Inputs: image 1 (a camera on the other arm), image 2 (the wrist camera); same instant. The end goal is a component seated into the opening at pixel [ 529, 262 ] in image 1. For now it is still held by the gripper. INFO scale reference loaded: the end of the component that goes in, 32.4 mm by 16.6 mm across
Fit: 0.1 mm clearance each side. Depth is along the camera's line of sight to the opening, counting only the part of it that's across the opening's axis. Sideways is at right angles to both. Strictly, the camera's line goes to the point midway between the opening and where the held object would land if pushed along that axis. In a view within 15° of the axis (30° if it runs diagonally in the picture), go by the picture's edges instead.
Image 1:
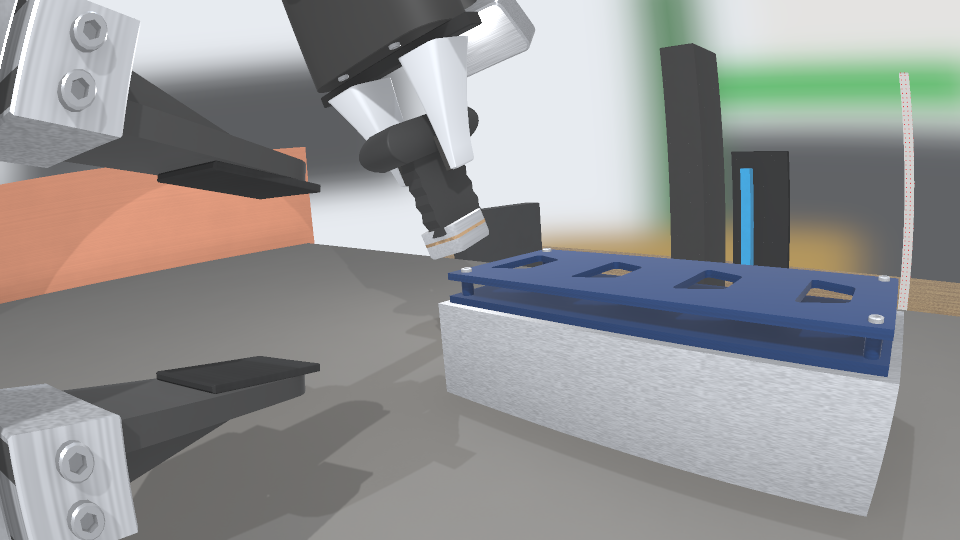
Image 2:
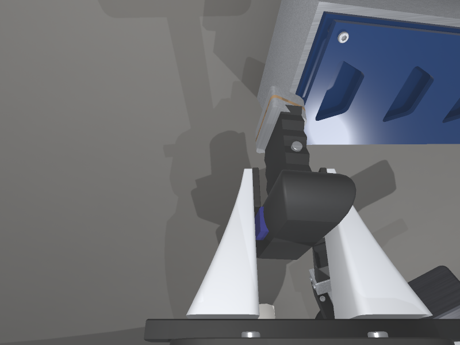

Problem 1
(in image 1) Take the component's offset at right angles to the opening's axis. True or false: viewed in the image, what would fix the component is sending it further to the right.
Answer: True

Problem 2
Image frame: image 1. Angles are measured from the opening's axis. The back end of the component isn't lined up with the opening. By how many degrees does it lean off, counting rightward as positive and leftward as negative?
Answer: -17°

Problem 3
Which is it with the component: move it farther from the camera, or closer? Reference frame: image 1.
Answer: Move it closer to the camera, 18.4 mm.

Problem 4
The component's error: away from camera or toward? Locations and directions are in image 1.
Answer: Away from the camera.

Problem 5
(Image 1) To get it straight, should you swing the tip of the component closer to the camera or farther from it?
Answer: closer
